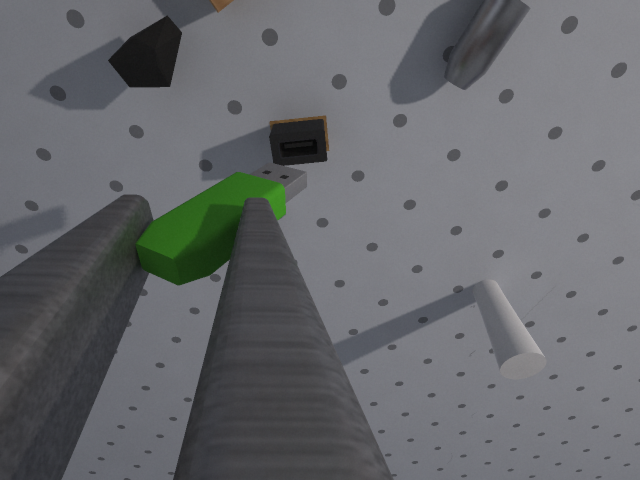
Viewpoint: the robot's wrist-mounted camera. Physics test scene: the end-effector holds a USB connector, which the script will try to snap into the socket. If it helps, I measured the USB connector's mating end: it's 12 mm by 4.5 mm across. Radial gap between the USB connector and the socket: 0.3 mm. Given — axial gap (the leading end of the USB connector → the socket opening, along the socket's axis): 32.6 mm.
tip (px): (288, 174)
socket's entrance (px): (298, 148)
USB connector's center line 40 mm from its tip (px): (176, 251)
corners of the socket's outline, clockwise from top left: (279, 142), (316, 138), (318, 153), (281, 157)
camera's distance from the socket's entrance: 14.3 cm
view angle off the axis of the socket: 17.1 degrees
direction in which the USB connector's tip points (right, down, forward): [0.49, -0.49, 0.72]
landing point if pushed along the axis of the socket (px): (293, 139)
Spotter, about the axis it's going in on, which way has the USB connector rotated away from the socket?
Clockwise
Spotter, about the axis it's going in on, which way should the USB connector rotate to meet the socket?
Counterclockwise
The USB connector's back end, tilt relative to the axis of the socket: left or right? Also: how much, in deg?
left, 29.1 degrees
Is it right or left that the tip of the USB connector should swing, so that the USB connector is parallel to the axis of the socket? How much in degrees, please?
left, 29.1 degrees
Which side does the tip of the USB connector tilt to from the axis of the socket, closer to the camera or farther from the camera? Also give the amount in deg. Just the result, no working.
closer, 9.6 degrees
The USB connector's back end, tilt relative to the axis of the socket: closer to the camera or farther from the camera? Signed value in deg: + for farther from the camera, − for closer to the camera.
9.6
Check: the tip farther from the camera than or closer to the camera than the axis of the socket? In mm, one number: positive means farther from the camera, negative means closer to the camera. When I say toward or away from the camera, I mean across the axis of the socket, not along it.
-2.7
